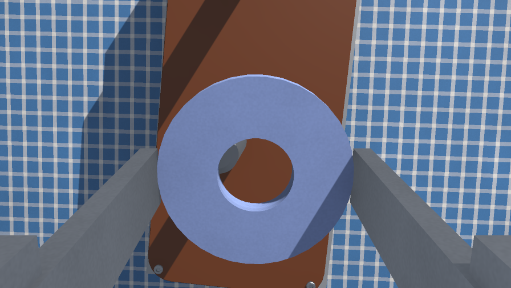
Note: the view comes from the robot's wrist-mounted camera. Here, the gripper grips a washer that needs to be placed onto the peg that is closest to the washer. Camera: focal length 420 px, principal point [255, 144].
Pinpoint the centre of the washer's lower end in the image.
[255, 168]
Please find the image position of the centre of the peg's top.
[218, 154]
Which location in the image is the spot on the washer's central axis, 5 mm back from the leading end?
[255, 174]
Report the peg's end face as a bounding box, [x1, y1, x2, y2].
[204, 141, 231, 168]
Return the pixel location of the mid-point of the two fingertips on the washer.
[255, 175]
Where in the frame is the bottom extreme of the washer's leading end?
[255, 253]
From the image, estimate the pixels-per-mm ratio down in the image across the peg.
3.1
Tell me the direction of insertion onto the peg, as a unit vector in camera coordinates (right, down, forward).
[0.03, -0.09, 1.00]
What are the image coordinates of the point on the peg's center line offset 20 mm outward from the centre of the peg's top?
[208, 163]
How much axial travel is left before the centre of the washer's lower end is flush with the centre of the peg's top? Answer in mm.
Can't tell exactly from nearly end-on: probably 0 to 12 mm. A side view would help.
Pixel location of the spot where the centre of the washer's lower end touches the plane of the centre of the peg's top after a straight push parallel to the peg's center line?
[256, 166]
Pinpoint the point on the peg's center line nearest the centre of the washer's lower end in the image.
[215, 156]
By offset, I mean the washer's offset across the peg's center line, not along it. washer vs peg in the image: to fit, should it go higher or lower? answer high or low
high
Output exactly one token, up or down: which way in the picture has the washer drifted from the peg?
down
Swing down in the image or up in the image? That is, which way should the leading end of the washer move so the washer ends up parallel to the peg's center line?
down
